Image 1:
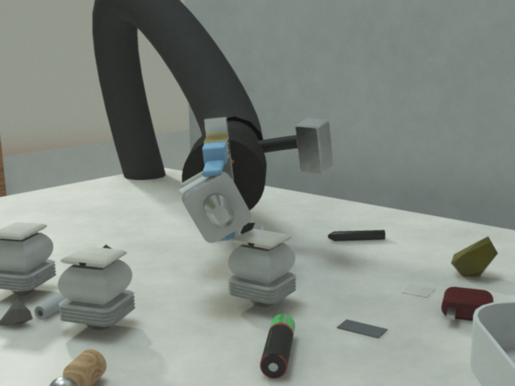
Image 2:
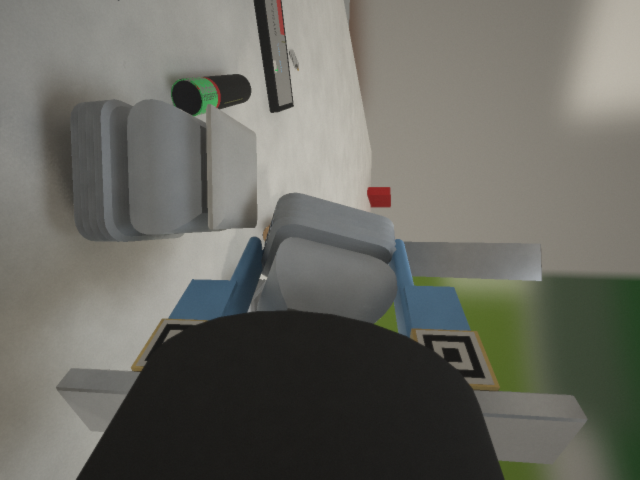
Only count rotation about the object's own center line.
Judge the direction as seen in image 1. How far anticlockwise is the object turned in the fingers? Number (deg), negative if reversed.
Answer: 21
